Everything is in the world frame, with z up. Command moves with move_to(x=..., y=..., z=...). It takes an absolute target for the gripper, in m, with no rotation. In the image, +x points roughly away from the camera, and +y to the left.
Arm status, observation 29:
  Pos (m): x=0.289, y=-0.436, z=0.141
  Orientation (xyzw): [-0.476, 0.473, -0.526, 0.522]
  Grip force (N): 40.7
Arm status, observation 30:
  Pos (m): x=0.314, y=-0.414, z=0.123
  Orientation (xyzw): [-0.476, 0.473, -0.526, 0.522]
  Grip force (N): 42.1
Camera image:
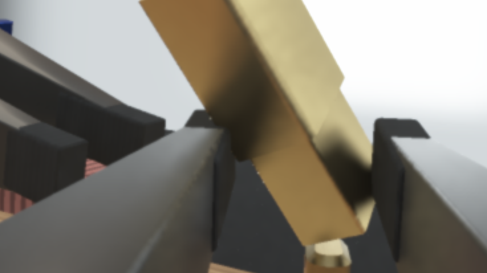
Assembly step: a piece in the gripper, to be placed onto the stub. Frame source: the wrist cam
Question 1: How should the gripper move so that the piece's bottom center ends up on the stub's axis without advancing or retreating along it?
move_to(x=0.310, y=-0.410, z=0.123)

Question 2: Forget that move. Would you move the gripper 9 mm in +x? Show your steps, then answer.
Now at x=0.314, y=-0.414, z=0.123
Move by x=0.009, y=0.000, z=0.000
x: 0.314 + 0.009 = 0.323
y: -0.414 + 0.000 = -0.414
z: 0.123 + 0.000 = 0.123
So: move_to(x=0.323, y=-0.414, z=0.123)

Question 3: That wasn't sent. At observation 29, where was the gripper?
x=0.289, y=-0.436, z=0.141
